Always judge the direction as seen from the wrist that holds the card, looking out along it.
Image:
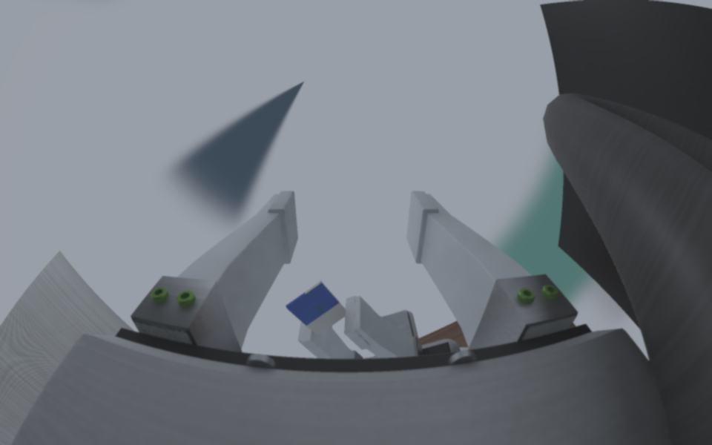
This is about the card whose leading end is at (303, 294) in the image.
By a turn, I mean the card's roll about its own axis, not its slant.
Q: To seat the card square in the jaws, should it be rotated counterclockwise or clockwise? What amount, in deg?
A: counterclockwise, 27°
